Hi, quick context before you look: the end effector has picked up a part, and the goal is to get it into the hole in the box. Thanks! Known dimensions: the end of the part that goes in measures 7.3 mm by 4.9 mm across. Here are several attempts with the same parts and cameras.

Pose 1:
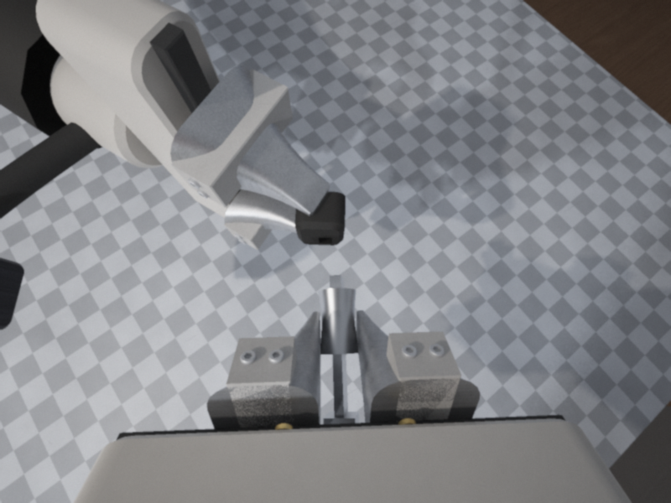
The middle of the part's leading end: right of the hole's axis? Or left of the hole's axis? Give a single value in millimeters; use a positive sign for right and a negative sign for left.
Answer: 5.6
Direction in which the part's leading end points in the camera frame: [-0.03, -0.96, 0.28]

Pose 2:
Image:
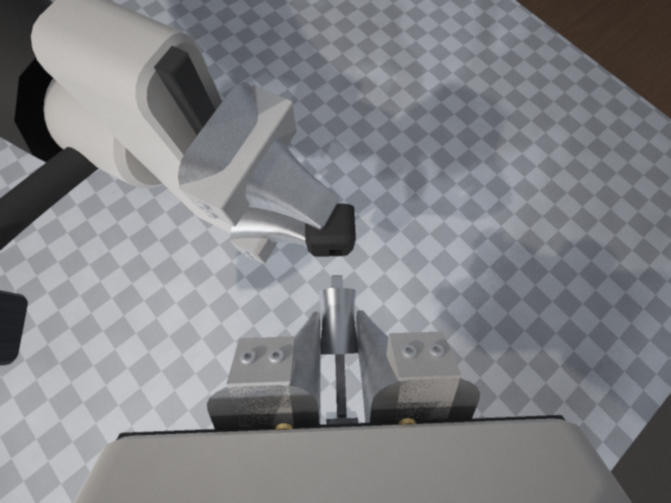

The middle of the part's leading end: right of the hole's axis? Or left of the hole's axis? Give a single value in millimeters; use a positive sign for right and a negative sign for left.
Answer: 0.0
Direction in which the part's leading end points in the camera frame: [-0.03, -0.96, 0.28]

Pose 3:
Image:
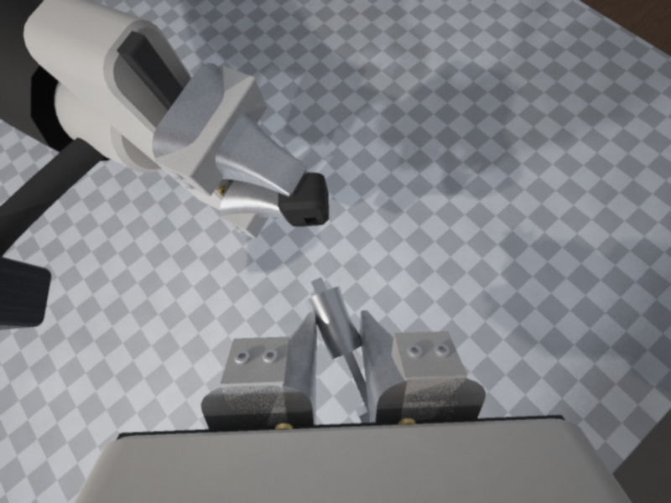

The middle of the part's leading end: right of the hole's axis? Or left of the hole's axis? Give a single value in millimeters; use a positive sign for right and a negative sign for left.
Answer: 1.9
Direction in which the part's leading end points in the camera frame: [-0.40, -0.90, 0.19]
